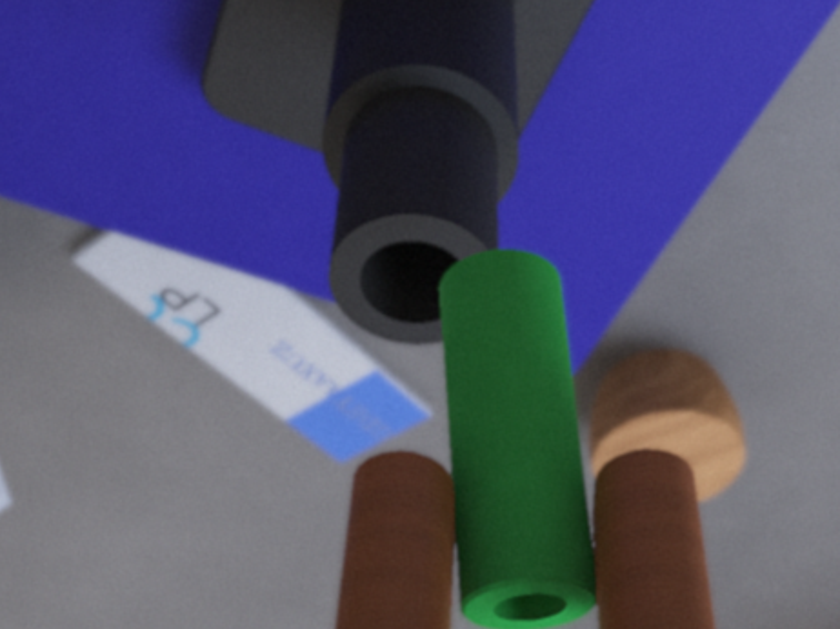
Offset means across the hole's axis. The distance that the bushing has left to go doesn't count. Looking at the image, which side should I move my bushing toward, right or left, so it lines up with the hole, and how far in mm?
Left, 7 mm
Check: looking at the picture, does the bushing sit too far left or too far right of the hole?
Too far right
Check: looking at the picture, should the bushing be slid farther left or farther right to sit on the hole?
Farther left
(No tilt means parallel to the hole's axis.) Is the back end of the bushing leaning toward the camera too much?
No
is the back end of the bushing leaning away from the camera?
yes
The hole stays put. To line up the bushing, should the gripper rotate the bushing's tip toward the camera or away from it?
Rotate the tip 11° away from the camera.
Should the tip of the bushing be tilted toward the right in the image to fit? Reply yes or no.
yes
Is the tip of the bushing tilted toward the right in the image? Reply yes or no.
no
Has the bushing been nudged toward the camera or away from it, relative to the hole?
Toward it
